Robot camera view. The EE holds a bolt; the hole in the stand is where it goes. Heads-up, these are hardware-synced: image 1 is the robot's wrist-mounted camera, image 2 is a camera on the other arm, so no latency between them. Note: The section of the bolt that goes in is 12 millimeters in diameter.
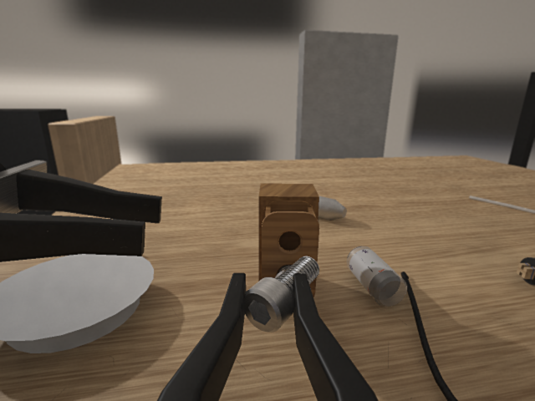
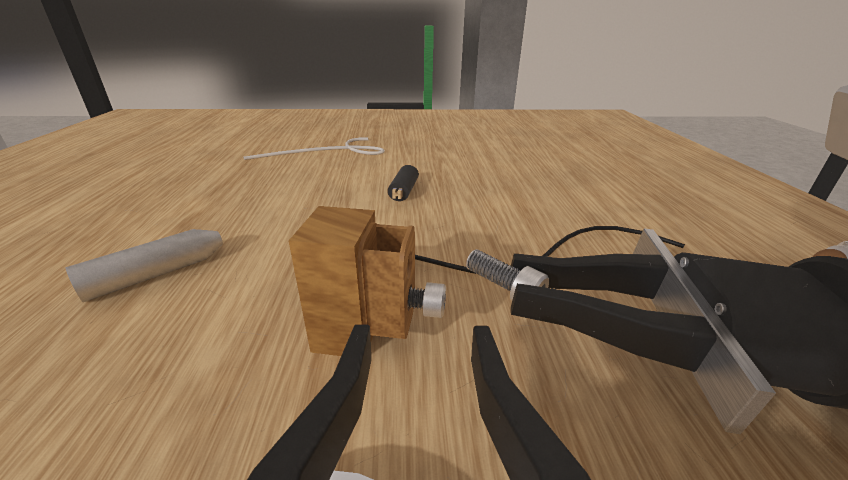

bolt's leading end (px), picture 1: [309, 267]
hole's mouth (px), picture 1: [289, 242]
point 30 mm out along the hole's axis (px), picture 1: [293, 268]
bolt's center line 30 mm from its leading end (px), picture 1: [273, 299]
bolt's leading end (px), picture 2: [472, 258]
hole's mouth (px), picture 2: [409, 264]
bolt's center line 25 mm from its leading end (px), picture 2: [513, 279]
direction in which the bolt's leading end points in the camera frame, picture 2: [-0.73, -0.38, 0.56]
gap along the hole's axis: 32 mm
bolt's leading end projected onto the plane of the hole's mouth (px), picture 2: [412, 253]
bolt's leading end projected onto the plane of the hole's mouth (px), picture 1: [302, 238]
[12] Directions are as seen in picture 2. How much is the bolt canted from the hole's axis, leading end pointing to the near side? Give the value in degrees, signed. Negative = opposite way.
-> -29
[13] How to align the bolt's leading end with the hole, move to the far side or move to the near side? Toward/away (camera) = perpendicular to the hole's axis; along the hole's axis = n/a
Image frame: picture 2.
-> near side
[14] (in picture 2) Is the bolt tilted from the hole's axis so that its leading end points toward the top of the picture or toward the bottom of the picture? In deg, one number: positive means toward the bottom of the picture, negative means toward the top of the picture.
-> -20
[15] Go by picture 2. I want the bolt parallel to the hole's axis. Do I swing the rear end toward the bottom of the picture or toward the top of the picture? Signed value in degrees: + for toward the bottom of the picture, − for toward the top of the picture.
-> -20
